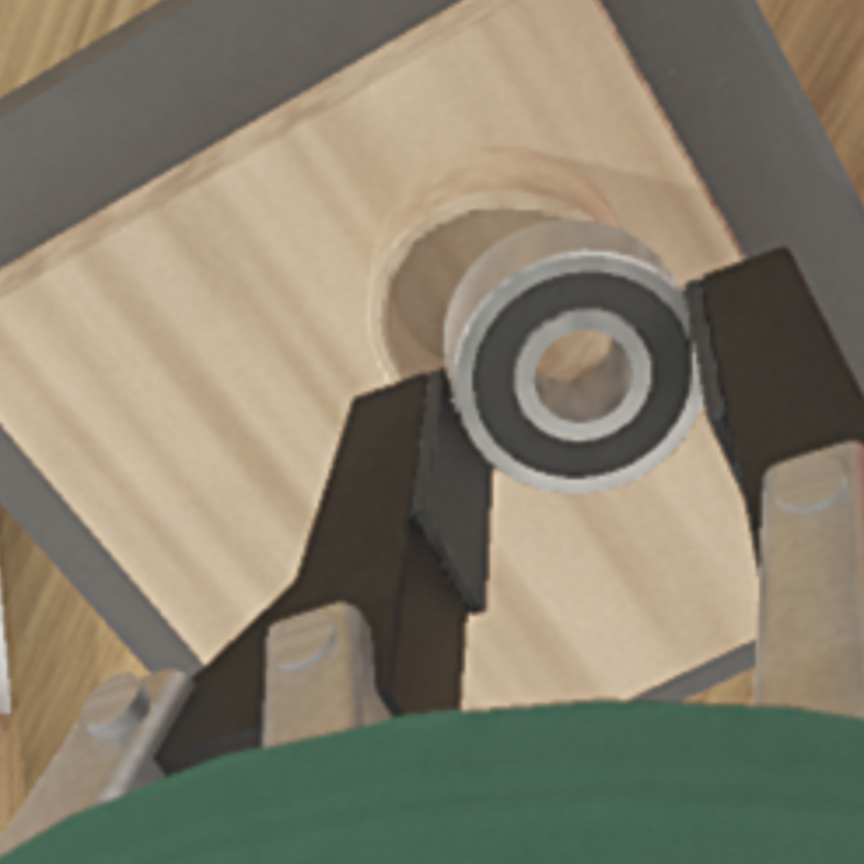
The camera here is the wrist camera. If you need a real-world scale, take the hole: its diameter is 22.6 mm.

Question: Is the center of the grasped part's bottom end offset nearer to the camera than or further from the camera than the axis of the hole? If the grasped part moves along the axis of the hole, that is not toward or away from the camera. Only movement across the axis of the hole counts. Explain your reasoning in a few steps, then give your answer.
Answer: Leading end at (566, 336), hole at (503, 319)
Gap along the axis ≈ 8.0 mm
Pushed straight in, it lands at (559, 296)
Its miss has a component of 15.8 px nearer to the camera
Scale that way ≈ 9.33 px/mm
Offset = 15.8 / 9.33 = 1.7 mm
Answer: nearer
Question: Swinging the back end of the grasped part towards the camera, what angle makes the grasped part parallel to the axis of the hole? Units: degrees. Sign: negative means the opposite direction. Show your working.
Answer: Leading end at (566, 336)
10 mm back along its center line: (584, 380)
If it were straight, that would be at (575, 393)
The difference has a component of 11.1 px nearer to the camera
At about 10.41 px/mm, that's 11.1 / 10.41 = 1.1 mm
Its back end leans asin(1.1 / 10) = 6° that way, so its leading end points further from the camera
Answer: -6
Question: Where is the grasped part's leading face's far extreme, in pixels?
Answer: (579, 446)
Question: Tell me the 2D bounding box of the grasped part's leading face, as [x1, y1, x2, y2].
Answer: [444, 219, 685, 447]
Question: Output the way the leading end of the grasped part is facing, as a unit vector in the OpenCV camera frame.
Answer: [-0.11, -0.27, 0.96]
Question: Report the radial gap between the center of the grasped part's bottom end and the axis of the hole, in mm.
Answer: 5.8
